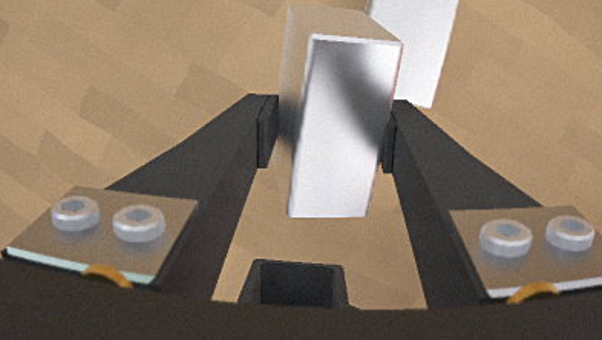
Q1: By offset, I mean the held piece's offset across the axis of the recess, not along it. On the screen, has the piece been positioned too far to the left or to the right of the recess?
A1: It has been positioned too far to the right.
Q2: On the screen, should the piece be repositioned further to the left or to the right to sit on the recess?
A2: It should be repositioned further to the left.
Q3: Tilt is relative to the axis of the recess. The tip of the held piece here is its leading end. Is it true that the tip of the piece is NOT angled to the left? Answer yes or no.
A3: no
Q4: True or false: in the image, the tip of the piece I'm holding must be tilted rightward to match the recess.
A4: True
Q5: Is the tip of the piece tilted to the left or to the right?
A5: The tip is tilted to the left.
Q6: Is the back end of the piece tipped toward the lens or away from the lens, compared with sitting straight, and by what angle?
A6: Toward the lens, 21°
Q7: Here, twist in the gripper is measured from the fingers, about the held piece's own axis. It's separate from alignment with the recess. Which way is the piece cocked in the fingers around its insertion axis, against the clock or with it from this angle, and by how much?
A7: Against the clock, 13°
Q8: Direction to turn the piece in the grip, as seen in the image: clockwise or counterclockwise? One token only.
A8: clockwise
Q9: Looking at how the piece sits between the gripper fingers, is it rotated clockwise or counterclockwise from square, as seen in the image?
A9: Counterclockwise
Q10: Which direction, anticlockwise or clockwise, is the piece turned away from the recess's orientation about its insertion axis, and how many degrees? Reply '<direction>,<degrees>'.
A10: anticlockwise,14
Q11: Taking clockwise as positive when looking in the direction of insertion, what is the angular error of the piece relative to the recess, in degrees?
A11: -14°
